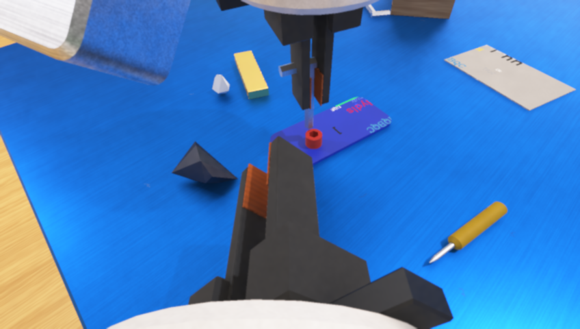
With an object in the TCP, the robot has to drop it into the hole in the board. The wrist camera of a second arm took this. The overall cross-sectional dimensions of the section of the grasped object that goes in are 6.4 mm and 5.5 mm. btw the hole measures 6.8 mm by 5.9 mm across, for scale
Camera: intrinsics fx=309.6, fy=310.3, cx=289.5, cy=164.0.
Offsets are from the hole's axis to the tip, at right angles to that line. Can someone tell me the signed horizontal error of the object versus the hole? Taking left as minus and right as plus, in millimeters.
-3.3 mm
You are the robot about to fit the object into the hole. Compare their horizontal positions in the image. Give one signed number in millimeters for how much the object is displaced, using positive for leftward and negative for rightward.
+3.3 mm
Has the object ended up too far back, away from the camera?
Yes
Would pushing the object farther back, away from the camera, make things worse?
Yes
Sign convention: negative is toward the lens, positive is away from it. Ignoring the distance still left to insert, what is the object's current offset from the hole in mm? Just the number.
5.1
